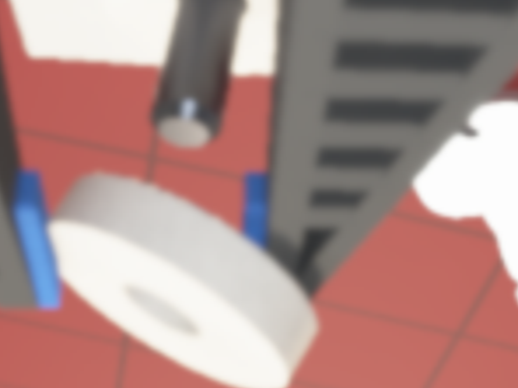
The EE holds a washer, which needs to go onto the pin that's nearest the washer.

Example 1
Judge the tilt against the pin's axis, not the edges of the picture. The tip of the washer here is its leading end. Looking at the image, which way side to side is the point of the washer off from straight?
Right

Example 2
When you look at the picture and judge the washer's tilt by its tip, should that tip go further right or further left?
The tip should go further left.

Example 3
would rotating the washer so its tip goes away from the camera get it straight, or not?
yes

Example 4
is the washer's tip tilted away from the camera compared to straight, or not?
no

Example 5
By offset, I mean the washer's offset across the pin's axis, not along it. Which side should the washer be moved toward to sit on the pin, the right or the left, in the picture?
left

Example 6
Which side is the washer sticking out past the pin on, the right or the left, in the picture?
right

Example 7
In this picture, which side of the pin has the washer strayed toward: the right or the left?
It has strayed toward the right.

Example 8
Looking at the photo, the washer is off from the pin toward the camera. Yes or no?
Yes

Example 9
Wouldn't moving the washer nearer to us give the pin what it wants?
No
